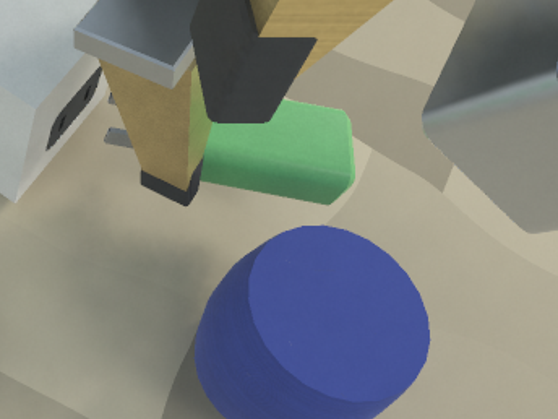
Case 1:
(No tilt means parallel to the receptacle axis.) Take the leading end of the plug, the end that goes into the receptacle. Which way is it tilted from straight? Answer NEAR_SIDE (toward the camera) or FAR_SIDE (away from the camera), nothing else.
NEAR_SIDE
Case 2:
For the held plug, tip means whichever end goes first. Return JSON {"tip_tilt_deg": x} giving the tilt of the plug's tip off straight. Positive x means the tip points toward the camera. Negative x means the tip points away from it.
{"tip_tilt_deg": 17}
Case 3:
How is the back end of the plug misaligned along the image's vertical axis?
Tilted up
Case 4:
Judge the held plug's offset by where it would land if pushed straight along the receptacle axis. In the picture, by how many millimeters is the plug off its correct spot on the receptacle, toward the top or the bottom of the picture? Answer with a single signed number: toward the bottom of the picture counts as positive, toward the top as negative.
-4 mm
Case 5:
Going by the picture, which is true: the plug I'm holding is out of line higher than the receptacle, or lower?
higher
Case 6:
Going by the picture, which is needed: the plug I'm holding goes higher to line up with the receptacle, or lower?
lower
